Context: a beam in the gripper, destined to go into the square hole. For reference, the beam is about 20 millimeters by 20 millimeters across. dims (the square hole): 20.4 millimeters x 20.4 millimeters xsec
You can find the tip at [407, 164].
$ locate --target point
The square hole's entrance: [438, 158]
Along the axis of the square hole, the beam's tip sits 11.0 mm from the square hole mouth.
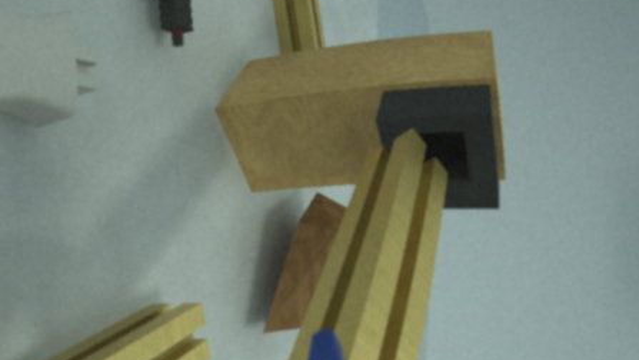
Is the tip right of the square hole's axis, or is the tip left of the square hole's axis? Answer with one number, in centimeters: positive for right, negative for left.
-1.1
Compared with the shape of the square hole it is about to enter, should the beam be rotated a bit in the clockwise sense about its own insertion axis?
Yes
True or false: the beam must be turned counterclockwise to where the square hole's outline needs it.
False
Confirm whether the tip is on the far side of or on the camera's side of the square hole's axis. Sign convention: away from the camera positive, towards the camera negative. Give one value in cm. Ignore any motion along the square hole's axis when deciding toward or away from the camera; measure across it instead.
-0.3
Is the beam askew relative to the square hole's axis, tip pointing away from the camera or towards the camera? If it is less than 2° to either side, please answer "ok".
away
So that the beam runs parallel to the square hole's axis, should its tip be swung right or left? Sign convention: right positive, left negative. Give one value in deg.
-1
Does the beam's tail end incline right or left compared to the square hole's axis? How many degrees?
1° left
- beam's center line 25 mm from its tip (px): [397, 202]
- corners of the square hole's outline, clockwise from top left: [405, 135], [463, 133], [469, 180], [415, 181]
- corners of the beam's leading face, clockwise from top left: [366, 155], [412, 128], [447, 173], [401, 197]
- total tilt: 6°
